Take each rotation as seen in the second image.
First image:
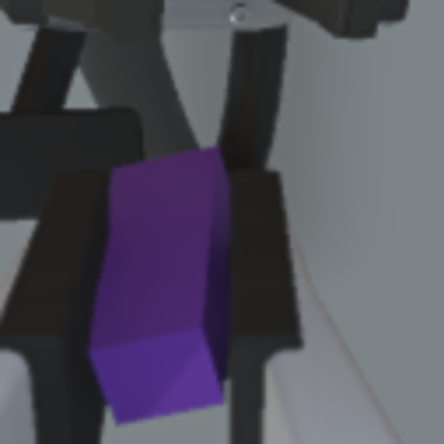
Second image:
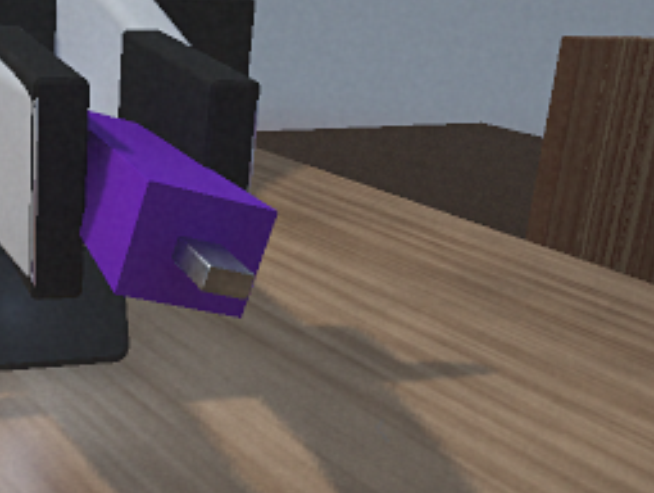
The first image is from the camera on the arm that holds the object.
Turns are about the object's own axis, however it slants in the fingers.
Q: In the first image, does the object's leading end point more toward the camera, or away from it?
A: Away
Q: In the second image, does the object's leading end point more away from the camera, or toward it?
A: Toward
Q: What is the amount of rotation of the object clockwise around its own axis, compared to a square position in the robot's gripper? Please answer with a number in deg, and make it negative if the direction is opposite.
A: 14
